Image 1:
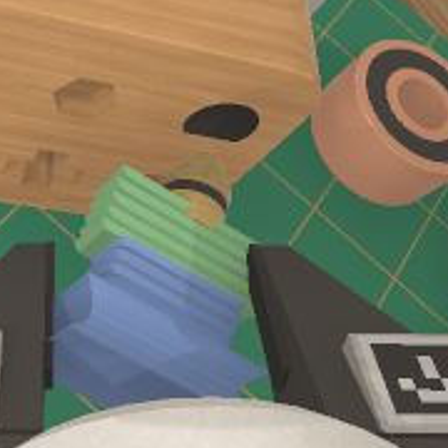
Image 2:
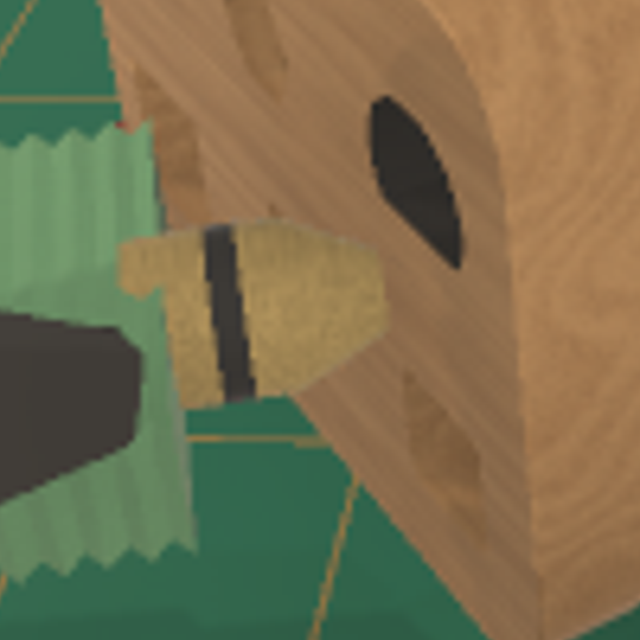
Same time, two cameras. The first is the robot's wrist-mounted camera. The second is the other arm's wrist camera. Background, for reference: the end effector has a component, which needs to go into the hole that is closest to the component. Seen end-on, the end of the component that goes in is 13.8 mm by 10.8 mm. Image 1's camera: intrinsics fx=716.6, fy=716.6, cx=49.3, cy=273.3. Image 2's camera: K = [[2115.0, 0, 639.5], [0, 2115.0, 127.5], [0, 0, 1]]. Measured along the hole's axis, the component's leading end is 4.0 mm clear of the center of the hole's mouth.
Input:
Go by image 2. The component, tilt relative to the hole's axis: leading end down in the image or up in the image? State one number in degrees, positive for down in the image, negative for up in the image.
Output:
14

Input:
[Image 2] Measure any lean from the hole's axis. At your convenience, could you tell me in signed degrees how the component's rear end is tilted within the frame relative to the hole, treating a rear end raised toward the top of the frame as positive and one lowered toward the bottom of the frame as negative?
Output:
+14°

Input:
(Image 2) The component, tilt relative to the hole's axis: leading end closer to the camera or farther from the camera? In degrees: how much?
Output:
Closer, 16 degrees

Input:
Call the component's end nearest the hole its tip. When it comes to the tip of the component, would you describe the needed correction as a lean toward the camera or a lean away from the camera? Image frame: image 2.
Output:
Away

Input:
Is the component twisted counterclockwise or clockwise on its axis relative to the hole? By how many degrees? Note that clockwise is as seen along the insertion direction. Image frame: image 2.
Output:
Clockwise, 5 degrees

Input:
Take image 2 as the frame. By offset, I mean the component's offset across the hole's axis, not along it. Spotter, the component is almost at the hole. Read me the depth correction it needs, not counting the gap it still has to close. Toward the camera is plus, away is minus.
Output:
+4.3 mm
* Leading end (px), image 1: [206, 162]
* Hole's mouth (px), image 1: [220, 125]
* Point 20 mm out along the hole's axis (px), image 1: [228, 216]
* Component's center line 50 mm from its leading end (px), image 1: [134, 378]
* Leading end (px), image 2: [382, 290]
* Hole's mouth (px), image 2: [414, 188]
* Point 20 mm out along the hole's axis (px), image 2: [171, 284]
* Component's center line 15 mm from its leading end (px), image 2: [186, 320]
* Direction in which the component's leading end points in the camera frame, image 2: [0.97, -0.14, 0.18]
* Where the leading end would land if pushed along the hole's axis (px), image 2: [427, 271]
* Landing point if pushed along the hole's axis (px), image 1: [205, 146]

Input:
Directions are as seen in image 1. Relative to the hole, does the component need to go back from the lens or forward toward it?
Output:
Forward toward the lens, 6.9 mm.

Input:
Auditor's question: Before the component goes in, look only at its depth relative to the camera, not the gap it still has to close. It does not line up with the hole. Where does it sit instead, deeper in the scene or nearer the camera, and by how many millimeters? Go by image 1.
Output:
Deeper in the scene, 6.9 mm

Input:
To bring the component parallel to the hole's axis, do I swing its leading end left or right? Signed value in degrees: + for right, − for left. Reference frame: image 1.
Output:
-17

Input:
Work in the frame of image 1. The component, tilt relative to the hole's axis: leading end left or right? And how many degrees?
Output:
Right, 17 degrees
